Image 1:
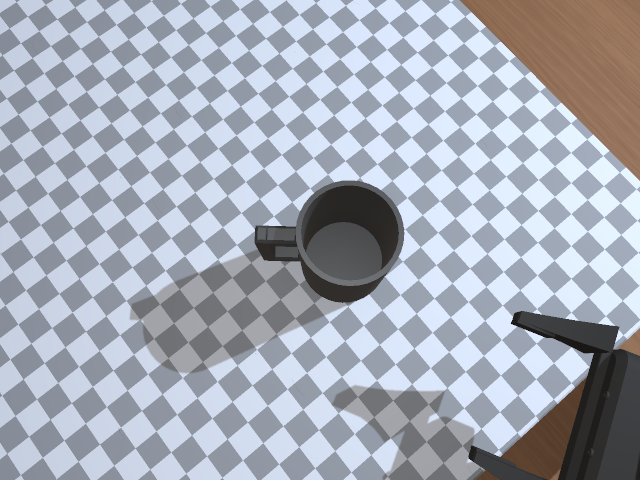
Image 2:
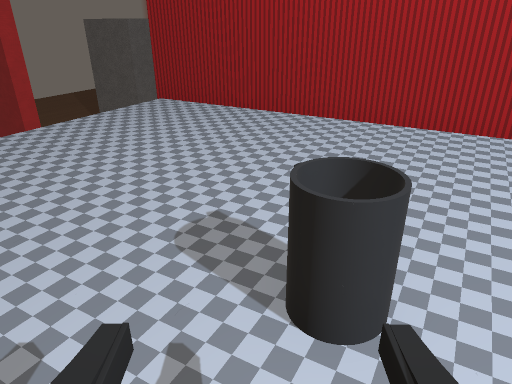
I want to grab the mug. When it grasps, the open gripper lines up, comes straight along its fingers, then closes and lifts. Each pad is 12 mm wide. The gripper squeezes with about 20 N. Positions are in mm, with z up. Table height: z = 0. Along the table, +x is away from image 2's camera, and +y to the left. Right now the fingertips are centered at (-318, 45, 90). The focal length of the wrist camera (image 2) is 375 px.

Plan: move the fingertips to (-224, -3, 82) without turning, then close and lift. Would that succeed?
No

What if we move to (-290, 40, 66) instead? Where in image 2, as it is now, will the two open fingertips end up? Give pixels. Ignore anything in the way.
(171, 326) and (362, 327)

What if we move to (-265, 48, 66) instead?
(165, 288) and (331, 288)

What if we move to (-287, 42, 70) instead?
(167, 315) and (357, 315)
